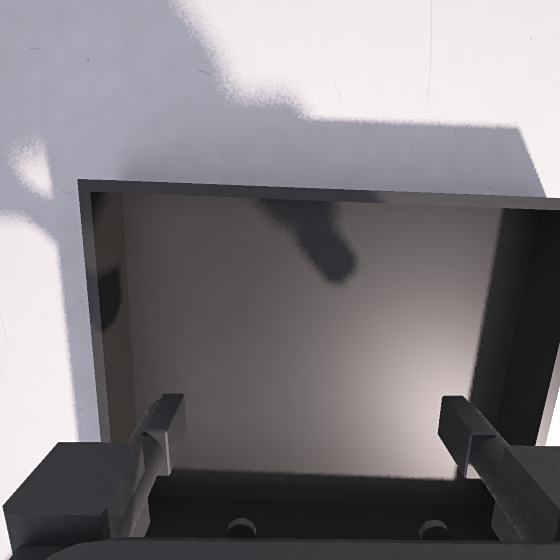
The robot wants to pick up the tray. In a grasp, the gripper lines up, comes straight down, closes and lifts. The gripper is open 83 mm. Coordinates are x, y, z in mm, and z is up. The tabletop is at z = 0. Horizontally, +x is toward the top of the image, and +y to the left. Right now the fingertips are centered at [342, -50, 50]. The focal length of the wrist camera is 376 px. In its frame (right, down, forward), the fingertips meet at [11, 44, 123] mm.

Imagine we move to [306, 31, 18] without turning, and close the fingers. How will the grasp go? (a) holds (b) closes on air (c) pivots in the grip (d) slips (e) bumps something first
a

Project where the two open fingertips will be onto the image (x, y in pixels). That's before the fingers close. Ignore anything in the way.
[23, 442] and [213, 444]

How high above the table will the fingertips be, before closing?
18 mm
